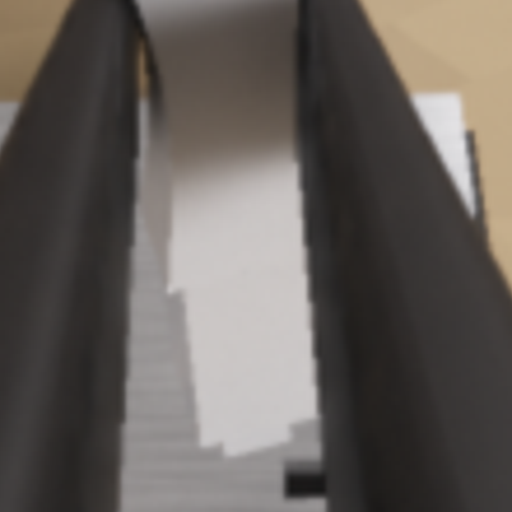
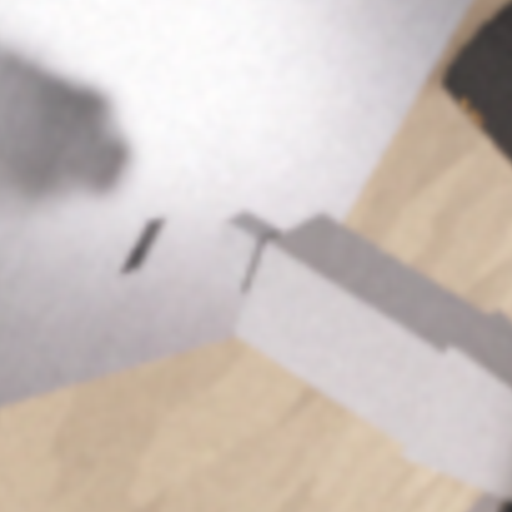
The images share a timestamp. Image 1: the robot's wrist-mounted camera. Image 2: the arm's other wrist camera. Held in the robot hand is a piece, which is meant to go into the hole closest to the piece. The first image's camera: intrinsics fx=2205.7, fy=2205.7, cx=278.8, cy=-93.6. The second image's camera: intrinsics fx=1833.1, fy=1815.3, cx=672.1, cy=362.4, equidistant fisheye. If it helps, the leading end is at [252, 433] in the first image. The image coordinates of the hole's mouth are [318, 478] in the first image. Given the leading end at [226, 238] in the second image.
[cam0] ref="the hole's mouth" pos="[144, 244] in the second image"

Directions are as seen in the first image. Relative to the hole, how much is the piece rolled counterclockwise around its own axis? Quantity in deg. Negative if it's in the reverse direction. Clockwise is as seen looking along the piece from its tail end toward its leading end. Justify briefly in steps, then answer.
Across its leading end, its midline runs from [219, 442] to [284, 425]
Matched to the hole, that would run from [218, 435] to [285, 431]
So it's rolled about 15° counterclockwise
Answer: 15
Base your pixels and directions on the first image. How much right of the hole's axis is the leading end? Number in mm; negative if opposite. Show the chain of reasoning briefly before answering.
Leading end at [252, 433], hole at [318, 478]
Gap along the axis ≈ 7.4 mm
Pushed straight in, it lands at [252, 487]
Its miss has a component of 65.9 px left
Scale that way ≈ 11.52 px/mm
Offset = 65.9 / 11.52 = 5.7 mm
Answer: -5.7
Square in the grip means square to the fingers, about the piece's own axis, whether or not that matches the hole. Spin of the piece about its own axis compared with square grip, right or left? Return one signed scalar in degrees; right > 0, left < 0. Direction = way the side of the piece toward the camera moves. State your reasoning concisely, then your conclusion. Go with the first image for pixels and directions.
Across its leading end, its midline runs from [219, 442] to [284, 425]
Square in the fingers, that would run from [218, 435] to [285, 431]
So it's rolled about 15° right
Answer: 15
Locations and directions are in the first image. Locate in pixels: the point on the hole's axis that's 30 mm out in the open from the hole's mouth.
[325, 243]
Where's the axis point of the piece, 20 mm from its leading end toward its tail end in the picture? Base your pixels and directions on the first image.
[237, 274]
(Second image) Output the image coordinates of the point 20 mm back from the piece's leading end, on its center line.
[401, 350]
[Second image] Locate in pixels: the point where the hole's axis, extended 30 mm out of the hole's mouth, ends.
[390, 426]
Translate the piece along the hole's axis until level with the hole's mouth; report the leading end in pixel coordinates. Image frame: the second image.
[167, 194]
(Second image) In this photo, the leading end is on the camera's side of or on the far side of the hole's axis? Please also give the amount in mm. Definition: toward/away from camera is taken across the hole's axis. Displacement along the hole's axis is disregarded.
2.9 mm to the camera's side
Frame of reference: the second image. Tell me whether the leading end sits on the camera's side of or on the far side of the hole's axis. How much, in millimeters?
2.9 mm to the camera's side
